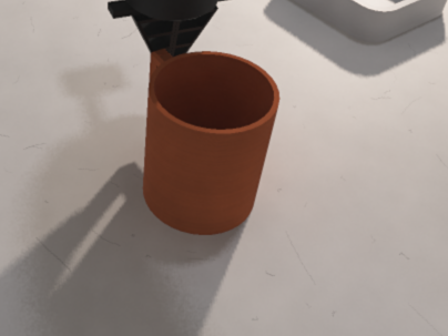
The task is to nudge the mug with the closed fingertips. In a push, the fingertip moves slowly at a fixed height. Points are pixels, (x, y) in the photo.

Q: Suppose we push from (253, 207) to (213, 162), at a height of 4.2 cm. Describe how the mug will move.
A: It slides along with almost no turn.
